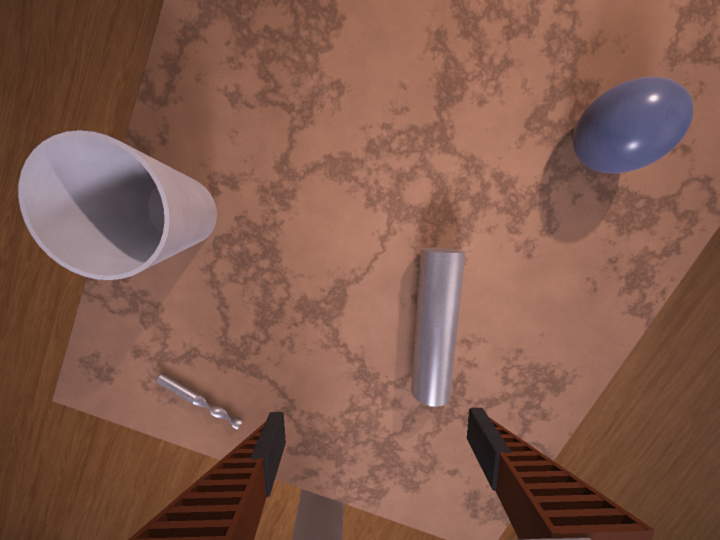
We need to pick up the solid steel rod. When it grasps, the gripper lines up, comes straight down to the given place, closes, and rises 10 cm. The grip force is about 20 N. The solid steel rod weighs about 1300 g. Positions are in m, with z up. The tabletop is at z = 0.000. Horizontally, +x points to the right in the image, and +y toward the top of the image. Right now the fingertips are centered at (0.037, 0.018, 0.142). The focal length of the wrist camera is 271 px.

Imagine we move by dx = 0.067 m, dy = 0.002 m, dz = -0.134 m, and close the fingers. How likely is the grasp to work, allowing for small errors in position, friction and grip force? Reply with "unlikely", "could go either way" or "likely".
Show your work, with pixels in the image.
Open fingertips: (386, 321) and (479, 319)
Their height above the table: 0.009 m
Way in: clear.
The fingers overlap it by 0.030 m from their tips.
Width at the pads: 0.038 m
Once gripped, the pads press on it head-on.
Weight: about 1300 g
Center of mass: (436, 325), 0.001 m horizontally from the middle of where it's gripped
The pads can hold that.
Answer: likely

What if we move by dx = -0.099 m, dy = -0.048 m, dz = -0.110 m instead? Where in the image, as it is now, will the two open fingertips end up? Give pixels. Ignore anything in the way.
(210, 383) and (310, 381)

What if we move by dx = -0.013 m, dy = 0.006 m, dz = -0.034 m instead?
(276, 377) and (424, 374)
